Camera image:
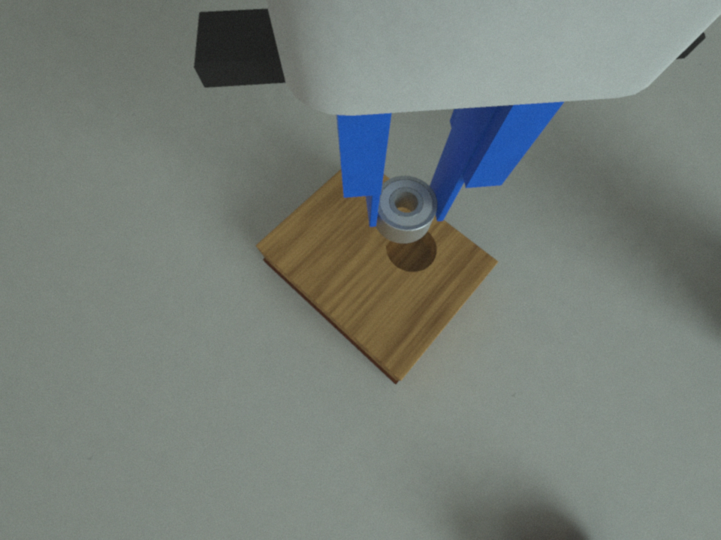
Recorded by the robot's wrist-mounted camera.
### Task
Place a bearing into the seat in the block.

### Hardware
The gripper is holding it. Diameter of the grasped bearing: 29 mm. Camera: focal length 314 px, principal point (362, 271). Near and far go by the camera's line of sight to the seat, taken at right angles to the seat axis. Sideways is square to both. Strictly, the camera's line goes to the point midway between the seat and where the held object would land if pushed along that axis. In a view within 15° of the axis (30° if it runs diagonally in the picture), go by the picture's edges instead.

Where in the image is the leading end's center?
(402, 217)
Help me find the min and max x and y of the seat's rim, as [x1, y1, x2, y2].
[386, 225, 436, 271]
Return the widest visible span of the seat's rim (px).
51 px
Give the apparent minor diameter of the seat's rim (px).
46 px
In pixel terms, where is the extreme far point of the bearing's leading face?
(410, 193)
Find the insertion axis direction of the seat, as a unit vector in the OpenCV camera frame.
[-0.02, 0.32, 0.95]
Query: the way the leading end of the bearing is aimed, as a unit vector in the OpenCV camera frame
[-0.02, 0.32, 0.95]
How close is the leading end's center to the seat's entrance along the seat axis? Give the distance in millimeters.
29.4 mm
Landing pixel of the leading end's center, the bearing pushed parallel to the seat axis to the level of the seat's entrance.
(395, 241)
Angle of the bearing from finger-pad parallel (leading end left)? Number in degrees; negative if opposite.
0
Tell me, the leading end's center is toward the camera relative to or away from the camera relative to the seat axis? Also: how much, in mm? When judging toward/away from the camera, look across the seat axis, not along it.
away, 0.9 mm
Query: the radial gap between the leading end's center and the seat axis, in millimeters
10.3 mm
